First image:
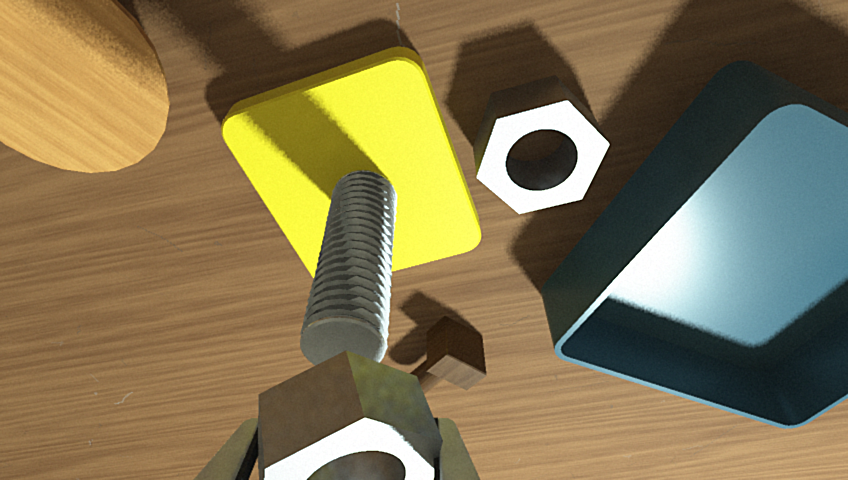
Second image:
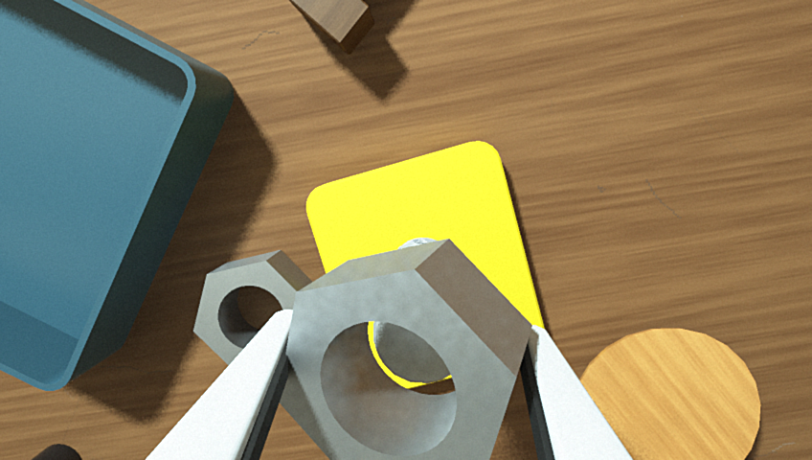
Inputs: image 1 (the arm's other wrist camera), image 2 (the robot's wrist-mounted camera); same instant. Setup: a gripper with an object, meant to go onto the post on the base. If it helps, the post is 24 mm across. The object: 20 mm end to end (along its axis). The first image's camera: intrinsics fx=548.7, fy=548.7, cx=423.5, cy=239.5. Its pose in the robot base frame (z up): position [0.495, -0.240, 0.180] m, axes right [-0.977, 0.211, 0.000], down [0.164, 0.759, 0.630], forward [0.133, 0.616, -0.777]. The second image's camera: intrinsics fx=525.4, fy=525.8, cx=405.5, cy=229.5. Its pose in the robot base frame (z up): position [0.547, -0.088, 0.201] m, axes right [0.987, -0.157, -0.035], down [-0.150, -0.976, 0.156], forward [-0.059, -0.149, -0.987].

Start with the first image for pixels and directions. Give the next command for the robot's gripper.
Tilt the object's back end 16° left and 9° away from the camera, pivoting on its leading end. Move the object 0.11 cm left and 0.58 cm toward the camera. Then guide it straight on.
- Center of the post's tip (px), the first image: (342, 348)
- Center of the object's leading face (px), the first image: (337, 415)
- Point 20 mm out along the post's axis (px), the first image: (333, 414)
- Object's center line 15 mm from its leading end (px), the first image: (349, 466)
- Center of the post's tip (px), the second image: (422, 338)
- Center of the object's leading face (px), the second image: (423, 339)
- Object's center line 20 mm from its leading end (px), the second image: (386, 389)
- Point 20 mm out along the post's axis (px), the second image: (422, 374)
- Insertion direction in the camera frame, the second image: [0.03, -0.16, 0.99]
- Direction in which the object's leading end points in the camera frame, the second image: [0.34, -0.22, 0.91]
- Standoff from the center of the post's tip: 1.65 cm
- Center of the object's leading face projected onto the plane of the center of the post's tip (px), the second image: (423, 313)
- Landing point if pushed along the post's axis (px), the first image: (344, 362)
